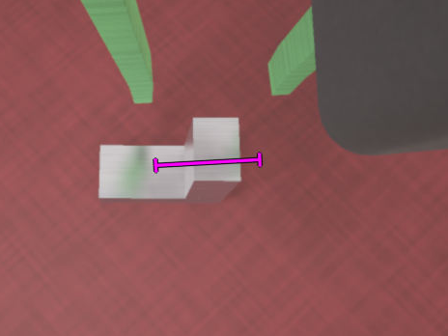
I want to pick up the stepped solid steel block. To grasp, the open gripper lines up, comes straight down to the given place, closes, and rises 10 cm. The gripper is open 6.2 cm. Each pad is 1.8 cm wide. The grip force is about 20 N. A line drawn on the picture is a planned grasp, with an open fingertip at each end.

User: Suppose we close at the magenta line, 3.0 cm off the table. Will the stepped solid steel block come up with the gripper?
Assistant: Yes
